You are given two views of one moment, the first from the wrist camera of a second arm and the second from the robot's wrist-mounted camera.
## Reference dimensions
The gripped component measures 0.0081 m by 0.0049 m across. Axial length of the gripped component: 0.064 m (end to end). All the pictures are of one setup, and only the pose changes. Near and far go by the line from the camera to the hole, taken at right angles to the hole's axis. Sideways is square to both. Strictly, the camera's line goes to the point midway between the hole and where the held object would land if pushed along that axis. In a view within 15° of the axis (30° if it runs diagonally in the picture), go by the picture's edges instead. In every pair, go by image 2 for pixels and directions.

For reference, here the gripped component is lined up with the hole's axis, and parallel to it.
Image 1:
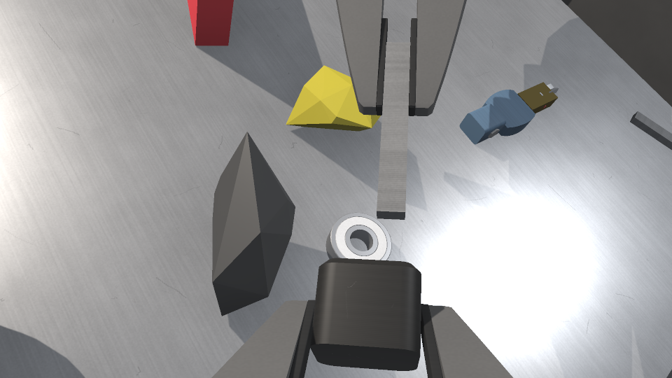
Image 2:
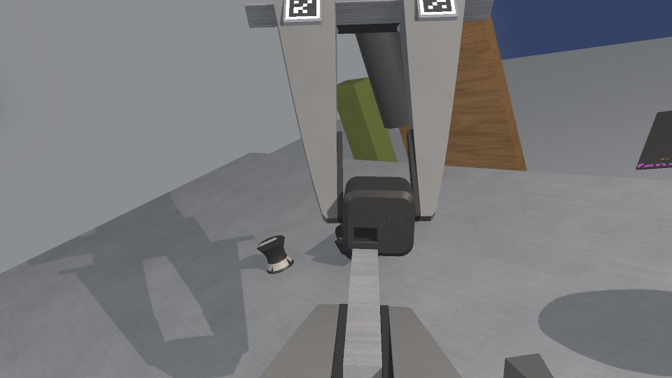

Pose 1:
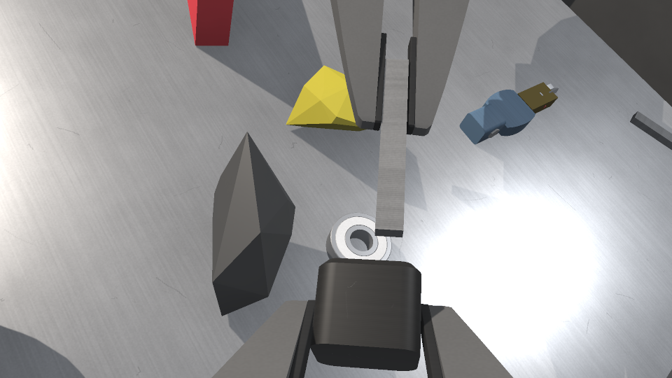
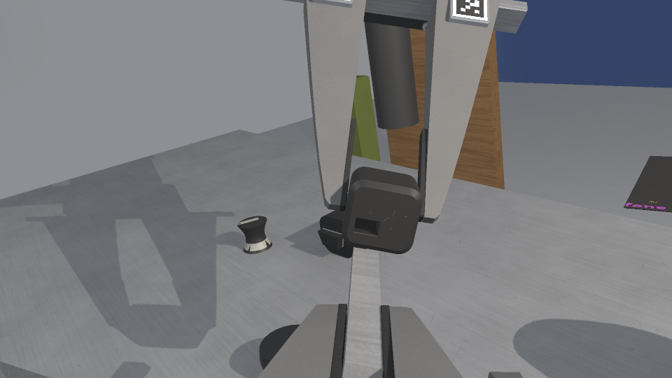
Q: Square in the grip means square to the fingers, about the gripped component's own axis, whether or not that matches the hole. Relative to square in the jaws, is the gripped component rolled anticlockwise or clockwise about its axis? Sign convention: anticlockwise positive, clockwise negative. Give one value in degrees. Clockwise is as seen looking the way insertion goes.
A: -7.7
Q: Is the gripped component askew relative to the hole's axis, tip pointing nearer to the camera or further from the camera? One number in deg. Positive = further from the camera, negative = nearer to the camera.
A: 0.0
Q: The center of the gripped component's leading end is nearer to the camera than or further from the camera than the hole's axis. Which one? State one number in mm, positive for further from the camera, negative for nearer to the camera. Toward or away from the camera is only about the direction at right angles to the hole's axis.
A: +4.3
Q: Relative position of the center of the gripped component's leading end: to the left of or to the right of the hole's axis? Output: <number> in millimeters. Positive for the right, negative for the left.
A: -0.3
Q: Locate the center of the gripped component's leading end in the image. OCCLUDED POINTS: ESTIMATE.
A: (364, 256)
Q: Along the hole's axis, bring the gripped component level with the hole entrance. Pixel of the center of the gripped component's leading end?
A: (365, 238)
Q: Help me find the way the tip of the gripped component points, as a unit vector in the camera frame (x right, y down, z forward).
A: [0.06, -0.27, 0.96]

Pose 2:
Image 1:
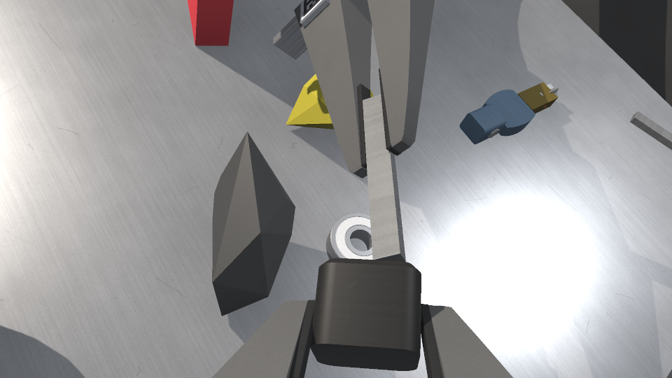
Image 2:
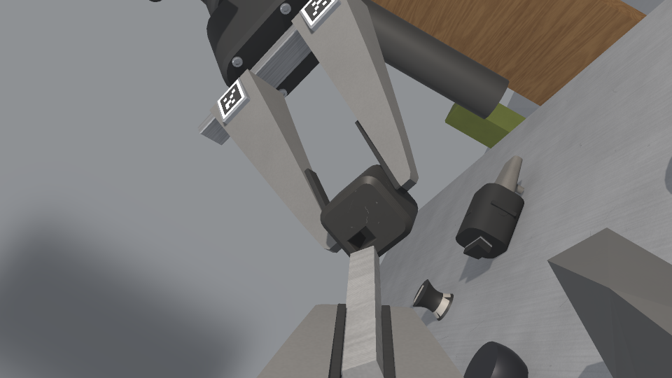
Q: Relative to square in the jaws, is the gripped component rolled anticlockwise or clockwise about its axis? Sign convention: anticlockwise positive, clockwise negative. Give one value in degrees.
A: +22.5
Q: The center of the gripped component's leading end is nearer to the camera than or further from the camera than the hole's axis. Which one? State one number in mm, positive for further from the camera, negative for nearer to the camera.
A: +1.4
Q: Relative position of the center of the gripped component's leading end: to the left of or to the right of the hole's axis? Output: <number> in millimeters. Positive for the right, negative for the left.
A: +3.5
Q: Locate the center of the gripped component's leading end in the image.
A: (364, 256)
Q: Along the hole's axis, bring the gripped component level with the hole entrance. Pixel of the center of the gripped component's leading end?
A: (368, 248)
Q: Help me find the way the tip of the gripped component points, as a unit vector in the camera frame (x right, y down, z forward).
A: [0.06, -0.27, 0.96]

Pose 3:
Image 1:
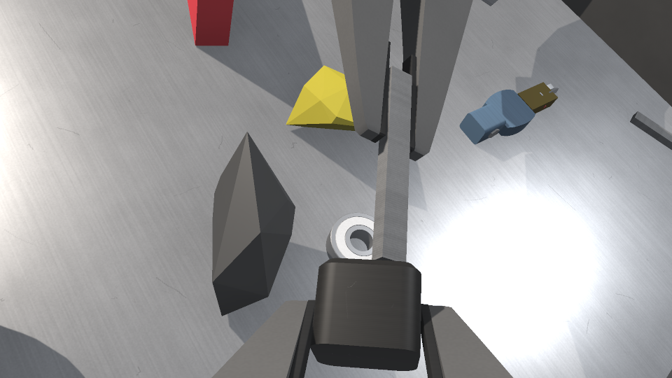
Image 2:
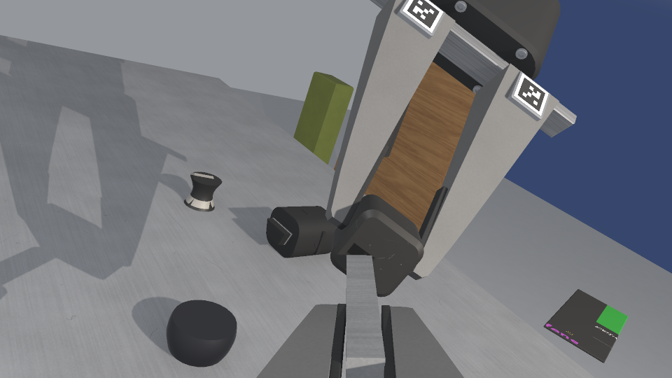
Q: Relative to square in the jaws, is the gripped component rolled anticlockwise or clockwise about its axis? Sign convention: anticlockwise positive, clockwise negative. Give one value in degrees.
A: +0.1
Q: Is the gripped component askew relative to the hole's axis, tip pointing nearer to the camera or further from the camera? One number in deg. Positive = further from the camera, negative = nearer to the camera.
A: +2.0
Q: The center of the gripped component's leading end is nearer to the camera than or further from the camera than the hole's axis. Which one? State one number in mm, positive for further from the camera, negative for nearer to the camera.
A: 0.0
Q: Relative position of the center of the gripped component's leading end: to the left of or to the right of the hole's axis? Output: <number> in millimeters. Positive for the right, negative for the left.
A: 0.0
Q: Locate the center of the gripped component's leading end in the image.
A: (359, 262)
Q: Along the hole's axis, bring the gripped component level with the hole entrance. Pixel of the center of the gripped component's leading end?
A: (359, 256)
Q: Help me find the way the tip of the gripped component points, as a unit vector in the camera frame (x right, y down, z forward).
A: [0.02, -0.21, 0.98]

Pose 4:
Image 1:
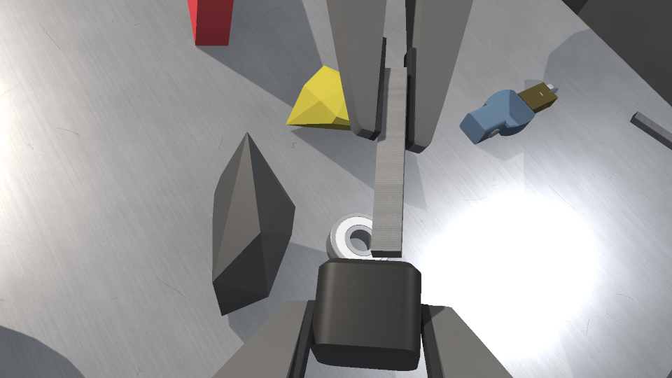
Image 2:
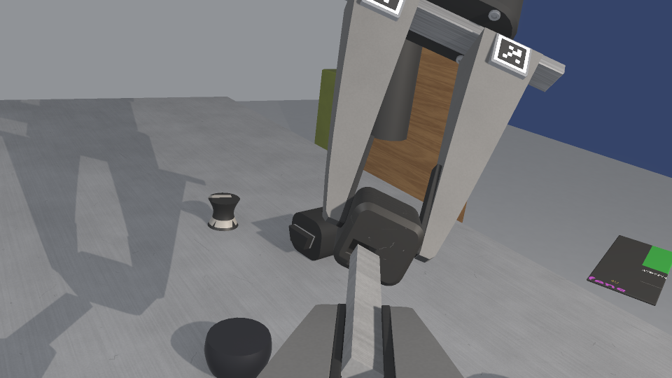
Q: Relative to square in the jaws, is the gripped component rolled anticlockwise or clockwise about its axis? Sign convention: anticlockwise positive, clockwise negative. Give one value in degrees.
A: -29.9
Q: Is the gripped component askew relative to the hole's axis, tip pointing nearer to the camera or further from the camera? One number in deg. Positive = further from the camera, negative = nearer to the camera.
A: 0.0
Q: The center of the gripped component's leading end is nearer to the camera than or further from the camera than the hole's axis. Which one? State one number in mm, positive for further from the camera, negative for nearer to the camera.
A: -1.0
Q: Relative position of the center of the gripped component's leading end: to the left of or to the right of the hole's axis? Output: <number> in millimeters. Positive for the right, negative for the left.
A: +1.3
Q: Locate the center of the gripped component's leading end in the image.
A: (364, 256)
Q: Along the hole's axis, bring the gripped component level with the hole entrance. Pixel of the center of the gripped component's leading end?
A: (364, 248)
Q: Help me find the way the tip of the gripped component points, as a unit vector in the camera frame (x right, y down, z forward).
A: [0.06, -0.27, 0.96]

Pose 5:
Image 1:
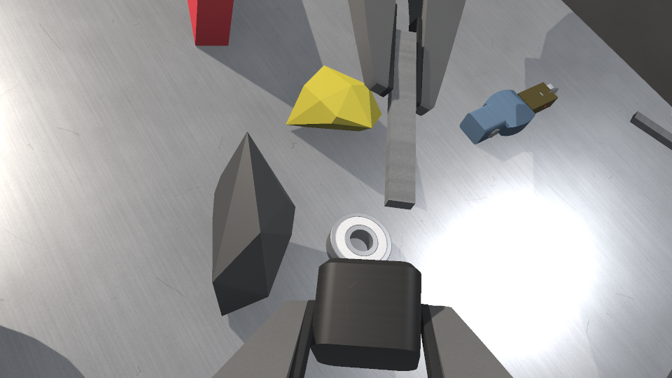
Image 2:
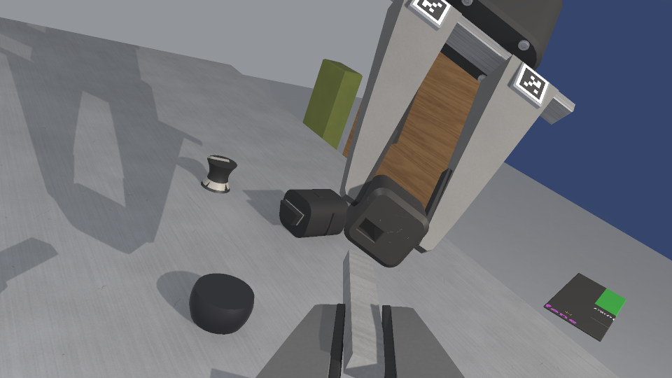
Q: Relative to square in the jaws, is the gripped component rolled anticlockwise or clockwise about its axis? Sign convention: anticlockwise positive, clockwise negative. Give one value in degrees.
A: -23.0
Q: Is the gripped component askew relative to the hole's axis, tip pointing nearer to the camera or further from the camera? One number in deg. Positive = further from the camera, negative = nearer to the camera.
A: +2.3
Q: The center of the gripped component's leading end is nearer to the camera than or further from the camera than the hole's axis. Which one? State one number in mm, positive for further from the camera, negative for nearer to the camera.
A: +1.4
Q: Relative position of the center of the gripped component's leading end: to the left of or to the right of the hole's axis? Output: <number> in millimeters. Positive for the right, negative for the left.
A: -4.1
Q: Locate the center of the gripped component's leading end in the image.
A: (357, 260)
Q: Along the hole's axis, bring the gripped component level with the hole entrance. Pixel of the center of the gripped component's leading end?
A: (358, 233)
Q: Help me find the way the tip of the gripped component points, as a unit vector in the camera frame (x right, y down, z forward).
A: [0.01, -0.23, 0.97]
